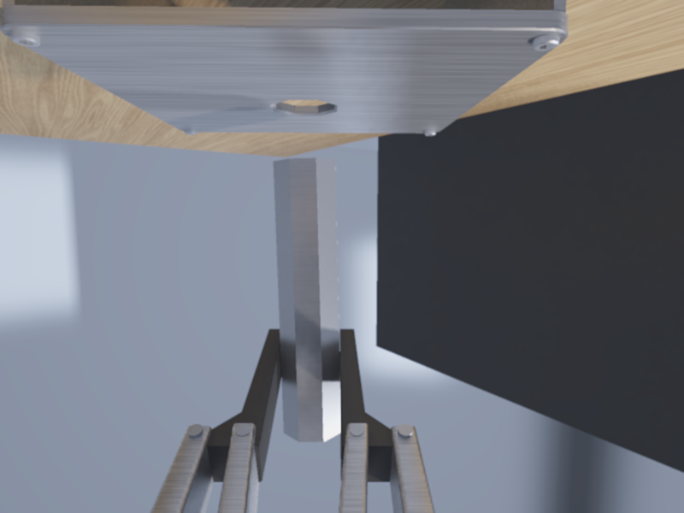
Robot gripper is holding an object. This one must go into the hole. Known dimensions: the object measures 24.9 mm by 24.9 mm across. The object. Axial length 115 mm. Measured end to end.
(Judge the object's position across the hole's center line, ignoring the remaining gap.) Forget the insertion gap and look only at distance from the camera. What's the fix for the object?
Move it away from the camera.

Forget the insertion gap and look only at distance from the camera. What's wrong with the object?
Too close to the camera.
